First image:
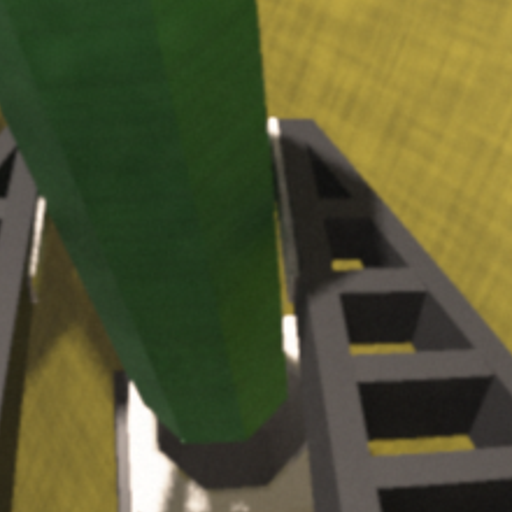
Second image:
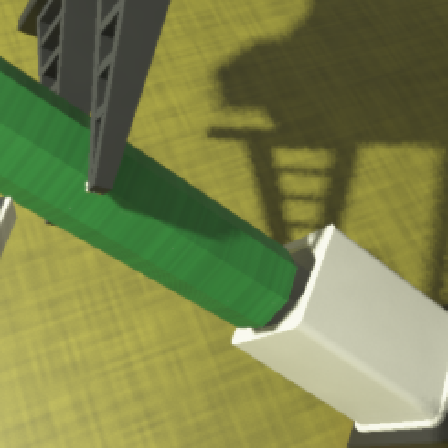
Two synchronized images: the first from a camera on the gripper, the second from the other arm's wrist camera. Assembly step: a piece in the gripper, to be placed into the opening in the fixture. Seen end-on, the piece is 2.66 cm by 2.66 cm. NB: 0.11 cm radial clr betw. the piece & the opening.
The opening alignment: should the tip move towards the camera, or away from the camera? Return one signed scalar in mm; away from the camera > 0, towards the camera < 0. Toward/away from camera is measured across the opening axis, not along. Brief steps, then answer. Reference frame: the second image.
The second image: tip at [263, 288], opening at [281, 285]
The first image: tip at [214, 374], opening at [230, 413]
Let g be the gap along the axis, d the offset away from the second image's camera, and s the offset downward in the second image
s ≈ 3.9 mm
In the second image it looks 4.2 mm out along the axis: 0.91 g + 0.42 d = 4.2
In the first image it looks -5.2 mm across the axis (right is positive): 0.99 d + 0.13 s = -5.2
Solving: g = 7.3 mm, d = -5.8 mm
=> 5.8

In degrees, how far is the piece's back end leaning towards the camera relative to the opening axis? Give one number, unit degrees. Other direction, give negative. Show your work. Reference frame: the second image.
If it were straight, the piece would be seen about 66° from end-on
It's seen about 56° from end-on
Its back end leans 66 - 56 = 10° towards the camera, so its tip points away from the camera
=> 10

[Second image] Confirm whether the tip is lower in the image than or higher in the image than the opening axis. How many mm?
Lower, 3.9 mm
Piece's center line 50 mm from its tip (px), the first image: [180, 246]
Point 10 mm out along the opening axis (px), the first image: [234, 402]
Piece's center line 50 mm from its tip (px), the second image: [133, 208]
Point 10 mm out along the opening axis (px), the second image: [257, 269]
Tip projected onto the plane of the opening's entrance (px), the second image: [280, 300]
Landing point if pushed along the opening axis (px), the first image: [212, 383]

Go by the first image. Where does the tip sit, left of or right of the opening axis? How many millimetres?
Left, 3.4 mm

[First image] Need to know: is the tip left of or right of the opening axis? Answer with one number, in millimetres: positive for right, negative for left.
-3.4
